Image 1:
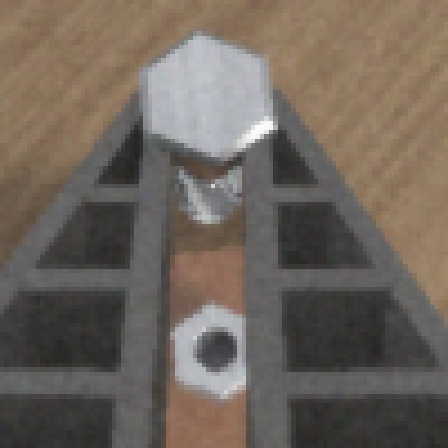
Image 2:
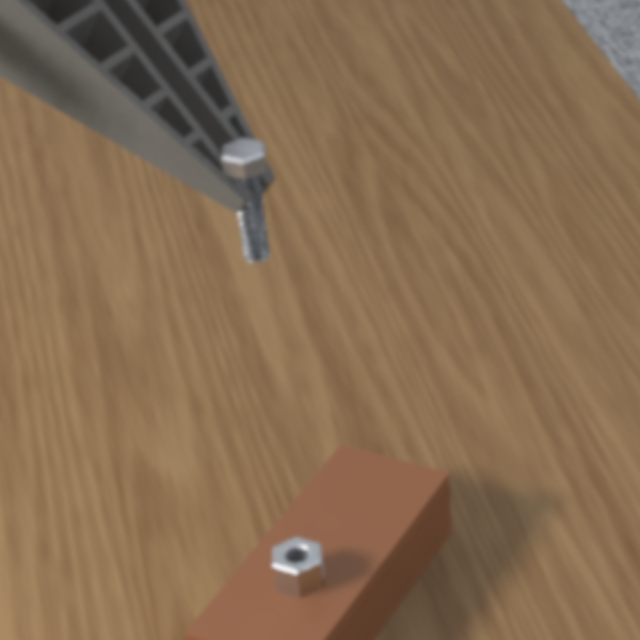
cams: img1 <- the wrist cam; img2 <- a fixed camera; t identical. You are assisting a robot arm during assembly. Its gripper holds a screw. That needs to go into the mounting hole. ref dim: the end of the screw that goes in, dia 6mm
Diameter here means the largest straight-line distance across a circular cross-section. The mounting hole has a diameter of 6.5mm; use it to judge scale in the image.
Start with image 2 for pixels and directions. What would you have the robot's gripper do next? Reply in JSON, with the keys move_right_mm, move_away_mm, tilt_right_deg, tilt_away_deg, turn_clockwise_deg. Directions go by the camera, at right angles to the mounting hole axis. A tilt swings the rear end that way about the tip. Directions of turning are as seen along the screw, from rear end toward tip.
{"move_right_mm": 0.0, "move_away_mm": 0.0, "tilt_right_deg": 0, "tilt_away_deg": 0, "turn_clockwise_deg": 0}
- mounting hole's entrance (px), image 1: [215, 349]
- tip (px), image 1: [209, 191]
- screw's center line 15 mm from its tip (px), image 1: [207, 140]
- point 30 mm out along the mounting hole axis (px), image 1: [214, 312]
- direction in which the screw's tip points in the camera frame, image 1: [0.00, 0.27, 0.96]
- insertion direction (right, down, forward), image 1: [0.00, 0.27, 0.96]
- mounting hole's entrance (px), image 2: [296, 553]
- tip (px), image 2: [257, 256]
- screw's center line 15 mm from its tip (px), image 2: [249, 195]
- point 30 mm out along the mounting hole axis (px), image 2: [284, 463]
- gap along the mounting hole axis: 88.7 mm
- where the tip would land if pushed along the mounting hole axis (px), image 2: [296, 554]
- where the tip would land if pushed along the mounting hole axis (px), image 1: [215, 348]

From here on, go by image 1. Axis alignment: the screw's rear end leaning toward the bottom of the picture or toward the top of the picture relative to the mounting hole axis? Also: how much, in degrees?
0°
